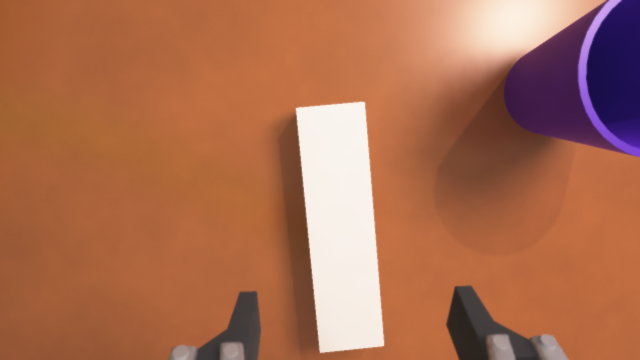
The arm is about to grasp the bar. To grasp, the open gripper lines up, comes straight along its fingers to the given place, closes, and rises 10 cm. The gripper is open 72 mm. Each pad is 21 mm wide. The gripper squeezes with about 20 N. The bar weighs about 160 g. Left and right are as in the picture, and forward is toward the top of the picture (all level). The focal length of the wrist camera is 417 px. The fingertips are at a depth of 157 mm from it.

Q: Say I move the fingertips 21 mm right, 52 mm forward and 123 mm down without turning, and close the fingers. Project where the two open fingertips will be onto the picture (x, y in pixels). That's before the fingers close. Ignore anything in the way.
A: (311, 156) and (420, 154)

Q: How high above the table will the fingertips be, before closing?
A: 7 mm

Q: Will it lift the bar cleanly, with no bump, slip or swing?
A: No

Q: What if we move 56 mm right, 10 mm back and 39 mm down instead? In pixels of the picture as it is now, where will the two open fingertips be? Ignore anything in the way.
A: (387, 296) and (536, 292)

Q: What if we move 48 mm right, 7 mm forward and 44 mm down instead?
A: (370, 257) and (518, 253)

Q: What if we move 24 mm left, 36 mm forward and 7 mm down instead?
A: (196, 213) and (385, 210)
